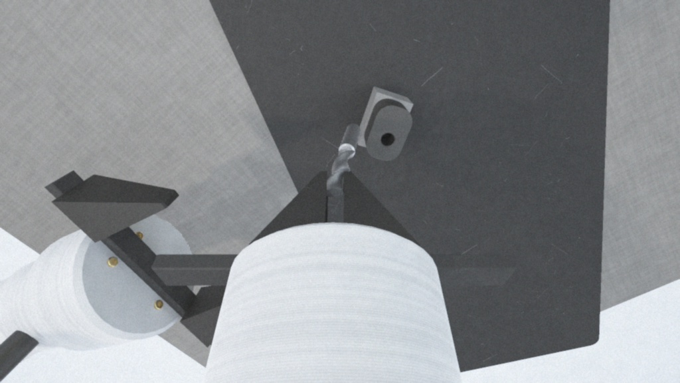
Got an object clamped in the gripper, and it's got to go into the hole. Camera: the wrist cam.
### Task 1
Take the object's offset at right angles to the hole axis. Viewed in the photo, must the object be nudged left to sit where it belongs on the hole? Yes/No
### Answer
No

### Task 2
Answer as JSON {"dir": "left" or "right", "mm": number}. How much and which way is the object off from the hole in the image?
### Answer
{"dir": "left", "mm": 19.3}

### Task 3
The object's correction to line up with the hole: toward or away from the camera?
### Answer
Away

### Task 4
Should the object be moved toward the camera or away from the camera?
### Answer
away from the camera

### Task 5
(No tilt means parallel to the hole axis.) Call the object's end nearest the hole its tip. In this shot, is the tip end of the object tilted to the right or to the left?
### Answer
It's tilted to the right.

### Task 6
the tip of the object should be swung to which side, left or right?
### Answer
left
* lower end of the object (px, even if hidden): x=353, y=129
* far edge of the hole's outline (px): x=389, y=146
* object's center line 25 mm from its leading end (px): x=348, y=144
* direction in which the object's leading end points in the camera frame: [0.14, -0.49, 0.86]
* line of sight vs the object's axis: 20 degrees
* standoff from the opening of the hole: 0.0105 m
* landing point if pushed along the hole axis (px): x=353, y=125
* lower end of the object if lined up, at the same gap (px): x=389, y=145
